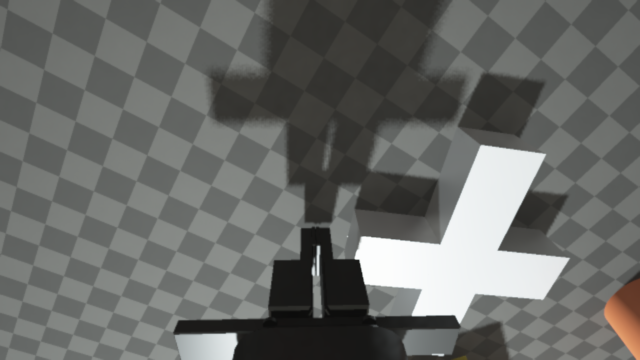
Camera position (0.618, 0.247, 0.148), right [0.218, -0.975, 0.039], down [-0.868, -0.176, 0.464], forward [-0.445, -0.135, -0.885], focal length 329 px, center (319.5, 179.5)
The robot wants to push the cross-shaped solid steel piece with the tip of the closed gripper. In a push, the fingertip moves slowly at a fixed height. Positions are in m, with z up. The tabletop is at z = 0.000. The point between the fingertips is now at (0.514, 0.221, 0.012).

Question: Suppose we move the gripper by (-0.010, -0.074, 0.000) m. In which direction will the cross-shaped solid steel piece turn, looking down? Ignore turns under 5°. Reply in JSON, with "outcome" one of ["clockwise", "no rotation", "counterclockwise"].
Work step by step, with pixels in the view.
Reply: The push goes from (315, 241) to (439, 274).
In the view, it goes mostly right.
The center of mass is at (449, 254).
The push's line passes below the center of mass.
Pushing right, below the center of mass, turns it counterclockwise.
Answer: {"outcome": "counterclockwise"}

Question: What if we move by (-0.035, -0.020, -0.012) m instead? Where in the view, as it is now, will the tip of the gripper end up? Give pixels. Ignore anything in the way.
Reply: (333, 279)

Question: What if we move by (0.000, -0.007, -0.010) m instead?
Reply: (326, 231)

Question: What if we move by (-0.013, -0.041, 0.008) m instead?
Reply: (386, 281)

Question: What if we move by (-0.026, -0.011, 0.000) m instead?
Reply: (325, 281)

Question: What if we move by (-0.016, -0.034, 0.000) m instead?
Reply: (369, 272)
